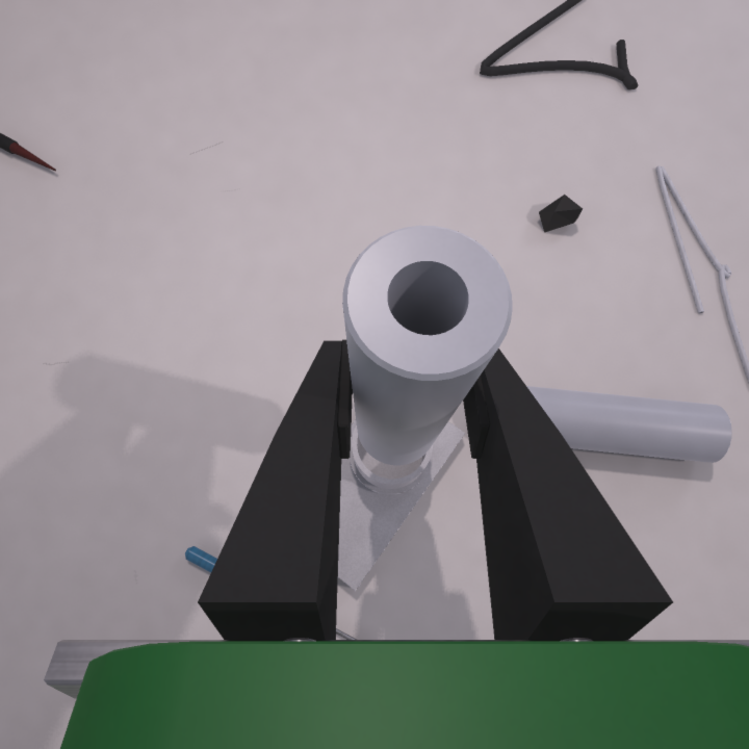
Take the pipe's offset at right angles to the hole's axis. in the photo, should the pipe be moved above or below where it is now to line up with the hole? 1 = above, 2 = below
1
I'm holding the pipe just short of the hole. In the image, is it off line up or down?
down
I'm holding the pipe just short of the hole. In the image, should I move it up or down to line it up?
up
